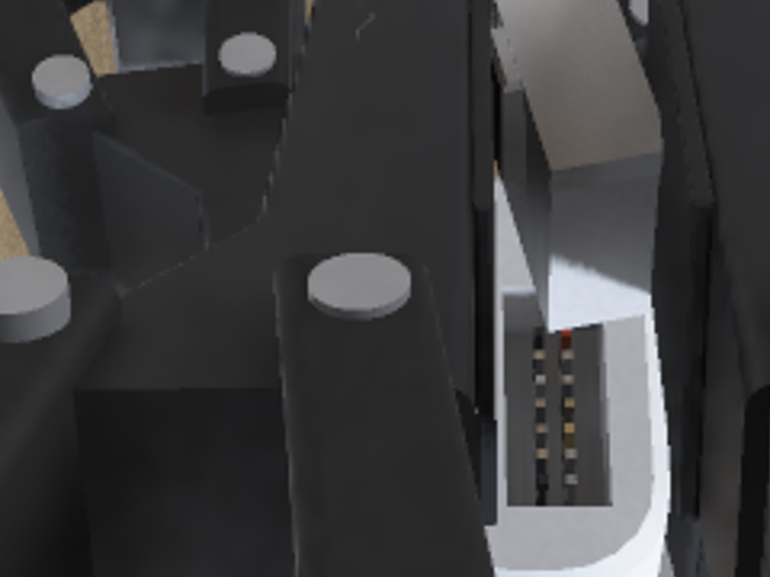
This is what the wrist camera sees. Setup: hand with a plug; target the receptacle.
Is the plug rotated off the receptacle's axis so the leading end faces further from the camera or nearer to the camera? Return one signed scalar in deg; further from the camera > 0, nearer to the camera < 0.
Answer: -7
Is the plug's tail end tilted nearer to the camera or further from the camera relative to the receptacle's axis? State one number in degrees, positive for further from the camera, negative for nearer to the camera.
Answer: 7
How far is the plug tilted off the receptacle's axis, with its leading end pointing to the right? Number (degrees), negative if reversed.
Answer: 1
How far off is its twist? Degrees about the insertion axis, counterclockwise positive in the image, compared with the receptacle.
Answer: +12
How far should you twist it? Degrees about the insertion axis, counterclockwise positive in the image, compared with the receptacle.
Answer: -12
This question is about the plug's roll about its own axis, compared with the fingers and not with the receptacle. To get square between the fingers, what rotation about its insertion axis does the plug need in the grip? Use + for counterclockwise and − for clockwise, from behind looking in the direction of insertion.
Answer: -12°
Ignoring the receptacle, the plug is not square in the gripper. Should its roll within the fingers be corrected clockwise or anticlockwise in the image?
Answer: Clockwise
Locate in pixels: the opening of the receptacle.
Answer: [555, 393]
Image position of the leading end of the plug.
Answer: [565, 220]
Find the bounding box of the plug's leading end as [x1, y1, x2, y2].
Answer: [485, 114, 651, 335]
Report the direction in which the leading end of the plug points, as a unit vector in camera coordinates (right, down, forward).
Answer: [0.02, 0.66, 0.75]
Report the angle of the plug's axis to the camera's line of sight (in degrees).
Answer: 39°
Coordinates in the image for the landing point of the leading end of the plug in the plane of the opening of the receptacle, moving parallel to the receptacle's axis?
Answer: [552, 396]
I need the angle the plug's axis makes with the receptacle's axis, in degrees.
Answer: 7°
